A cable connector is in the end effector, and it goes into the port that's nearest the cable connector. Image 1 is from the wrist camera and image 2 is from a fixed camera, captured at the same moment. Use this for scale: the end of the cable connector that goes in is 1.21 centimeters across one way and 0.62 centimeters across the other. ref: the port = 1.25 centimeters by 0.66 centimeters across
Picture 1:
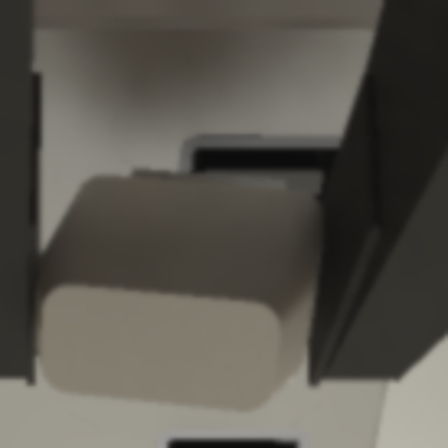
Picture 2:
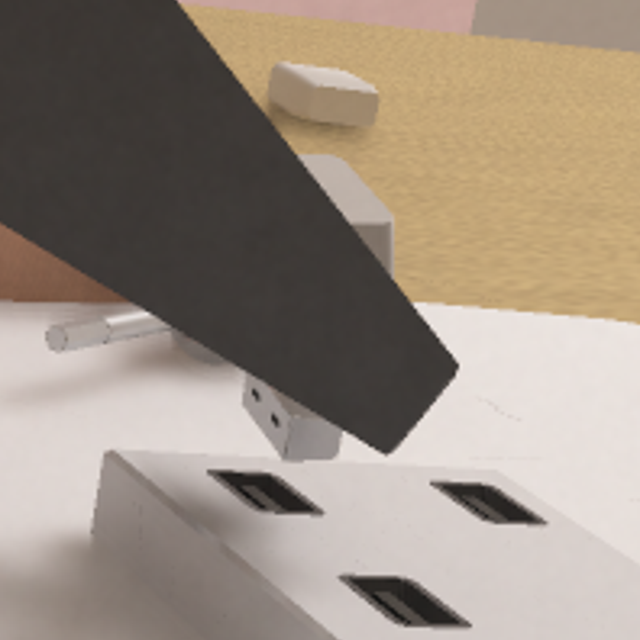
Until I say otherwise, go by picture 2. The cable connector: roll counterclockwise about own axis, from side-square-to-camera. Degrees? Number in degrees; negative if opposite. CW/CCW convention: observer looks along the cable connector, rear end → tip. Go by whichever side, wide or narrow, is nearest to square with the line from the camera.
27
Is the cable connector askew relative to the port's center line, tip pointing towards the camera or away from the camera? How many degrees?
away, 14 degrees
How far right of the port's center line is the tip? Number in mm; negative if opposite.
1
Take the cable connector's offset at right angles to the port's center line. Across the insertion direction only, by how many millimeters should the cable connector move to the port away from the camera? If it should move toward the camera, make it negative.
+6 mm
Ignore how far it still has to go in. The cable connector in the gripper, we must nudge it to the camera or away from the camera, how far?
Away from the camera, 6 mm.
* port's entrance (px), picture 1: [264, 187]
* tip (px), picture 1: [205, 213]
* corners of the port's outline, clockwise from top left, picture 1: [192, 146], [346, 147], [333, 226], [185, 225]
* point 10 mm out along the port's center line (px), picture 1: [279, 241]
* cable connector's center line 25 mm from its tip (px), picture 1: [162, 335]
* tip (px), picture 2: [288, 432]
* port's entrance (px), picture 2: [265, 492]
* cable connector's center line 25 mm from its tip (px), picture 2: [330, 210]
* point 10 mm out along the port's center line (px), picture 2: [281, 401]
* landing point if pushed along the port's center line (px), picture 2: [274, 509]
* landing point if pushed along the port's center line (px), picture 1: [196, 168]
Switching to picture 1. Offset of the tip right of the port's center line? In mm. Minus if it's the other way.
-5
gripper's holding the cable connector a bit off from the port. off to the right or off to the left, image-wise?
to the left
